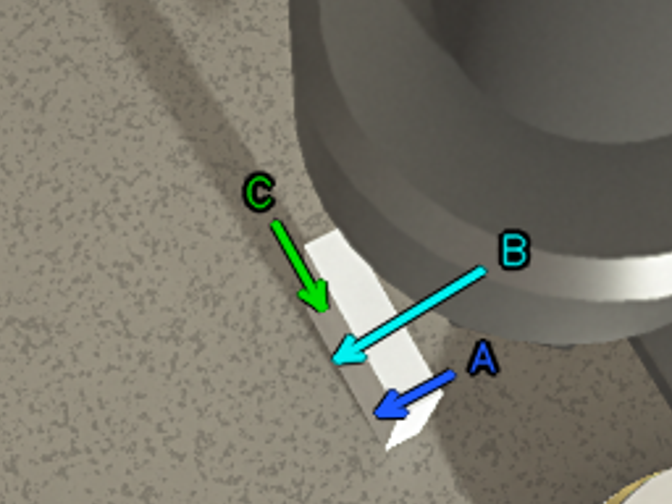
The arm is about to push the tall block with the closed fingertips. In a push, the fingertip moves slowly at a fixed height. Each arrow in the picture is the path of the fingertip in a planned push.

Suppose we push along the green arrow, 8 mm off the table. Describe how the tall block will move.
It slides along with almost no turn.
